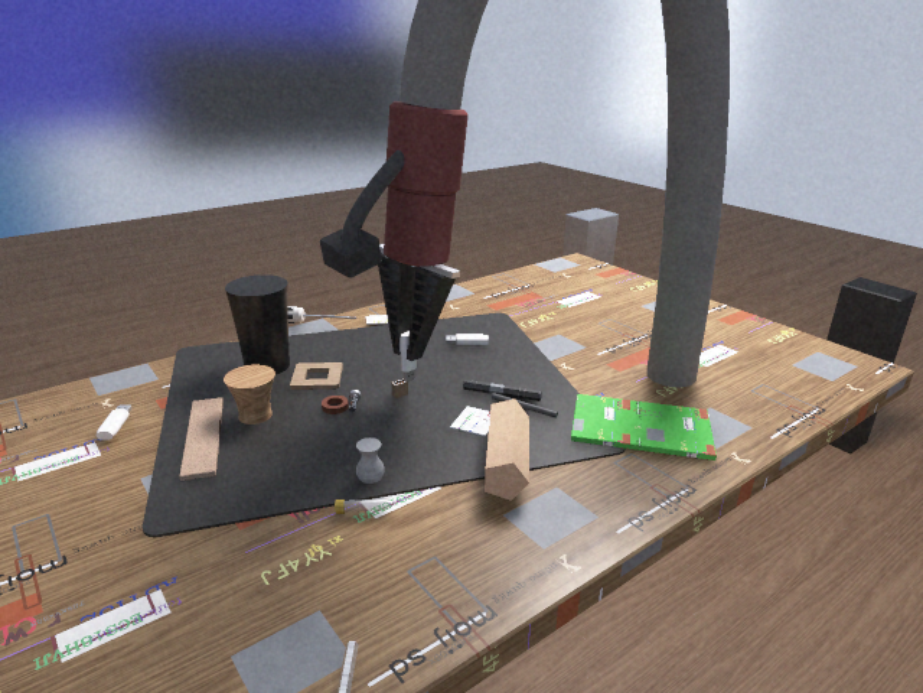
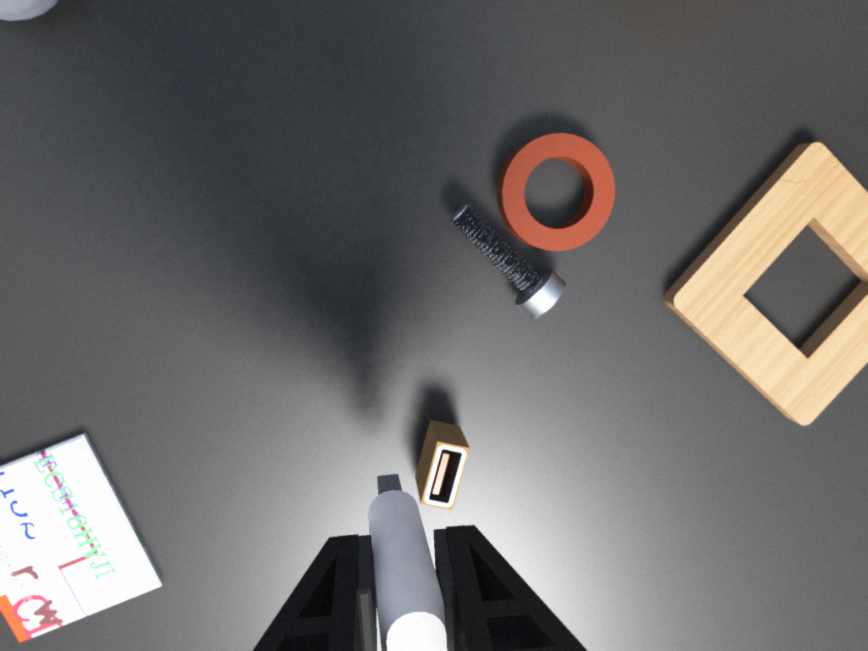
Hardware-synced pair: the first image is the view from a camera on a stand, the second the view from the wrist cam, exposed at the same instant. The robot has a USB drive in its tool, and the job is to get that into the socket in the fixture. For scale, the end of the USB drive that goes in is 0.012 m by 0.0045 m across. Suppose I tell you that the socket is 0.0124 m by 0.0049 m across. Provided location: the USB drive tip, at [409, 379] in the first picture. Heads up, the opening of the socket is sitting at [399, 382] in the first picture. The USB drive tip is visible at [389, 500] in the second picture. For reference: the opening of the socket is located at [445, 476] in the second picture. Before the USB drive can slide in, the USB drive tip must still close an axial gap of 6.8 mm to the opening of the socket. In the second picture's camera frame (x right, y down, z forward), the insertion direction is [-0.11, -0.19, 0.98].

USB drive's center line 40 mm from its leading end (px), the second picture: [410, 615]

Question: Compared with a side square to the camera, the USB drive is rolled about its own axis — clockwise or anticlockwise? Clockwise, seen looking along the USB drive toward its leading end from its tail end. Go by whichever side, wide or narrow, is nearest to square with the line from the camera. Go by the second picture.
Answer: Clockwise

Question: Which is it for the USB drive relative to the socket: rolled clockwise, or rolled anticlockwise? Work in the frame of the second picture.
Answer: Anticlockwise
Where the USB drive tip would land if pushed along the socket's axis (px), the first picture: [409, 385]
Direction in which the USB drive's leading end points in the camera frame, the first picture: [0.01, 0.91, 0.41]

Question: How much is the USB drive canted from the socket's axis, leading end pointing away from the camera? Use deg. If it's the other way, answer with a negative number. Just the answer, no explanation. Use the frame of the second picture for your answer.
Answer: -1
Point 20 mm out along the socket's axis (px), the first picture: [399, 364]
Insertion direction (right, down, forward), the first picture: [-0.01, 0.90, 0.44]
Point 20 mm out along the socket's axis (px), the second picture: [458, 517]
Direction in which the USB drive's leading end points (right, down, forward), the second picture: [-0.14, -0.19, 0.97]
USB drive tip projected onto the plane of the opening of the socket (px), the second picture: [387, 487]
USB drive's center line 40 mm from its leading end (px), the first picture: [407, 343]

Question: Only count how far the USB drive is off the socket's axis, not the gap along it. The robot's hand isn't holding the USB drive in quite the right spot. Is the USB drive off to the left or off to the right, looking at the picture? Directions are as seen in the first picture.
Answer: It's off to the right.

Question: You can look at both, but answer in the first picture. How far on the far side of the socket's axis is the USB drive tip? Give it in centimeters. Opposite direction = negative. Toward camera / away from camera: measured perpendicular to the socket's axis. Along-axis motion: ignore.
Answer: -0.83

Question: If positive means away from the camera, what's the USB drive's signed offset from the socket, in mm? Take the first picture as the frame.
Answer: -8.3 mm

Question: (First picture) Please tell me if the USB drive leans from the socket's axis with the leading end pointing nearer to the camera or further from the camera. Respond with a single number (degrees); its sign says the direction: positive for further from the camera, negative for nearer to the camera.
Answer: -2
